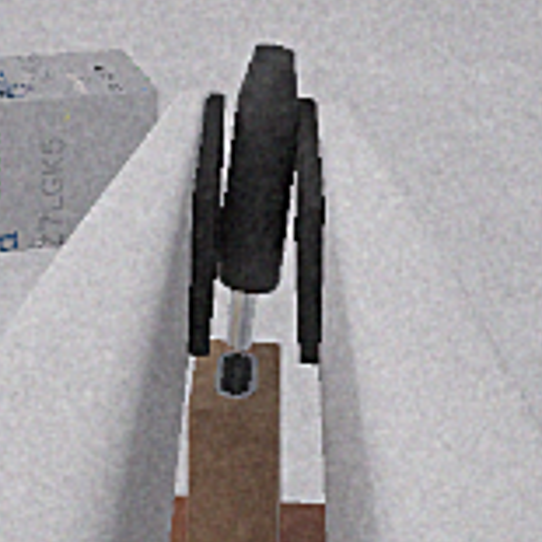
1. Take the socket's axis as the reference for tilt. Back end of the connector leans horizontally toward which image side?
Right
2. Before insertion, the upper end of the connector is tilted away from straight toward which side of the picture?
Right
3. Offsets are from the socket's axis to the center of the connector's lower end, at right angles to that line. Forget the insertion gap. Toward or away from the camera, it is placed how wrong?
Too much toward the camera
